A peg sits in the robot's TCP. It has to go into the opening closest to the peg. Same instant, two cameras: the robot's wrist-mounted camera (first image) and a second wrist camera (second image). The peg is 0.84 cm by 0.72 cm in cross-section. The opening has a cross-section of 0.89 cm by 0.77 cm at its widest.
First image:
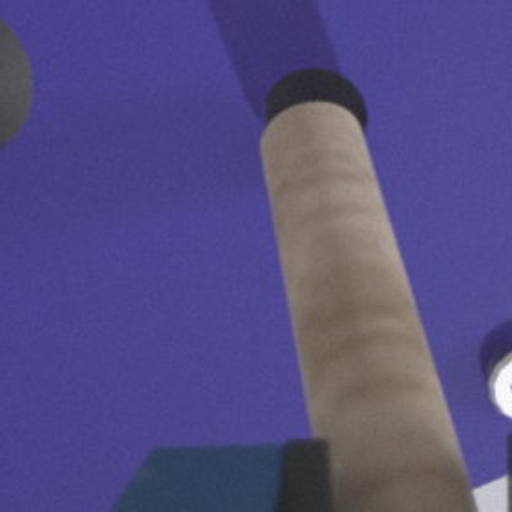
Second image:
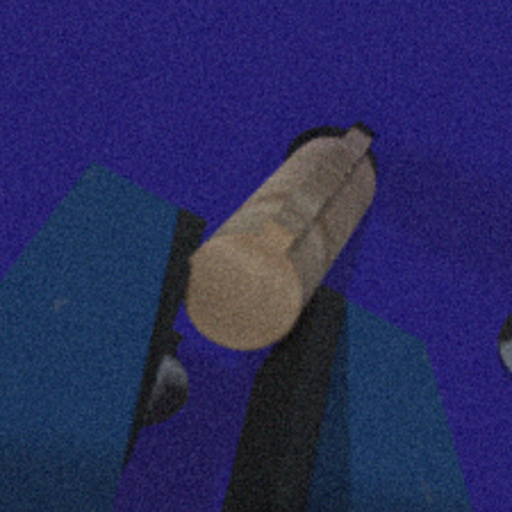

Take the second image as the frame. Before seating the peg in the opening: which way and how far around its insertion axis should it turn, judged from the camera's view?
clockwise 9°
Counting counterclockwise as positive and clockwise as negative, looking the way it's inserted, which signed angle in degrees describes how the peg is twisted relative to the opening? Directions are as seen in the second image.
9°
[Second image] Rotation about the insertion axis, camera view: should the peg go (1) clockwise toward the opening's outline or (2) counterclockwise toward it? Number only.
1
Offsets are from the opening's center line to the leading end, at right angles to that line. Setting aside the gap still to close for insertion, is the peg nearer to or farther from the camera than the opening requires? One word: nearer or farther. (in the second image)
nearer
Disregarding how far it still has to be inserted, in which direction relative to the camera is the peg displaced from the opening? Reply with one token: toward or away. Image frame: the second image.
toward
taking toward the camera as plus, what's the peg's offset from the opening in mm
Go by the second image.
+1 mm
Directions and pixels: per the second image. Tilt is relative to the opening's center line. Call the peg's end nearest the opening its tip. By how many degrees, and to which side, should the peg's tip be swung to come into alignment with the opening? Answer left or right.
5 degrees, left
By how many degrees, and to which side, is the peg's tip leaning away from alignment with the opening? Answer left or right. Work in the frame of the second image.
5 degrees, right
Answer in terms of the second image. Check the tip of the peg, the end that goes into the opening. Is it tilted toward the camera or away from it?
Away from it
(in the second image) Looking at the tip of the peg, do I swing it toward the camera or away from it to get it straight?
Toward
